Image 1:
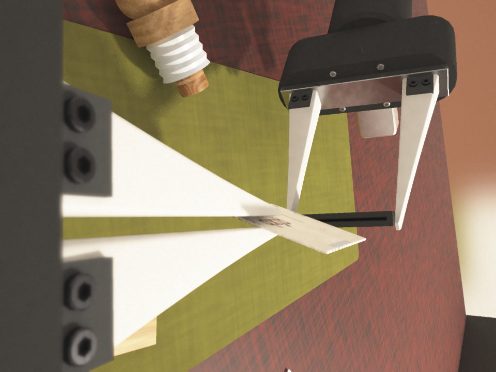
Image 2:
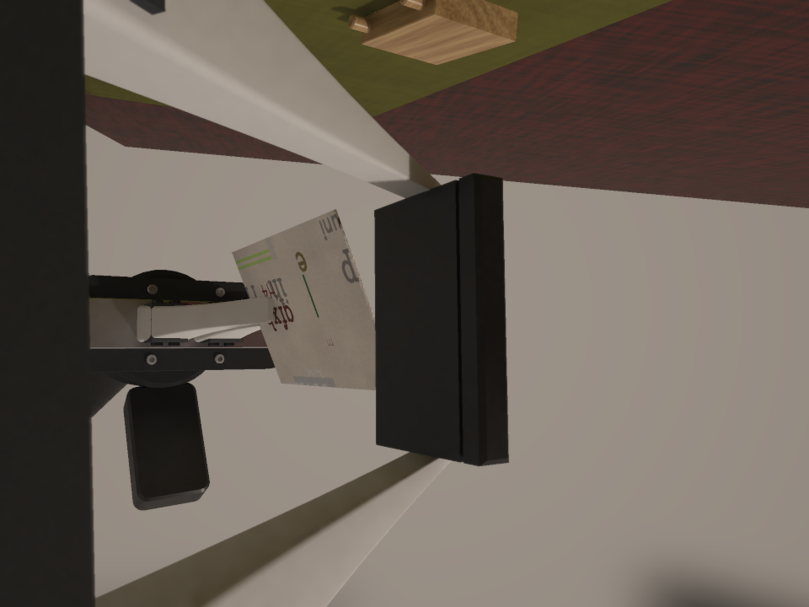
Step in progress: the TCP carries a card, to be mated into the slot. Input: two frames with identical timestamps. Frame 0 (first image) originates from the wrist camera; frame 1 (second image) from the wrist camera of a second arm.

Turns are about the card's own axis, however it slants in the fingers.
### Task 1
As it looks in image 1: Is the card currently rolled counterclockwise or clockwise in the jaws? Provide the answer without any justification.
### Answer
clockwise

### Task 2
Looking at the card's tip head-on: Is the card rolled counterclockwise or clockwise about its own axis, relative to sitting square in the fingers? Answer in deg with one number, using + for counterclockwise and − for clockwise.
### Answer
22

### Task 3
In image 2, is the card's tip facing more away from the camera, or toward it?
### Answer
toward

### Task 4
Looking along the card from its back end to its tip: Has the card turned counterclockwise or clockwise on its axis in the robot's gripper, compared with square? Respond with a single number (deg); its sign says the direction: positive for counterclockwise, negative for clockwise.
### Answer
-22
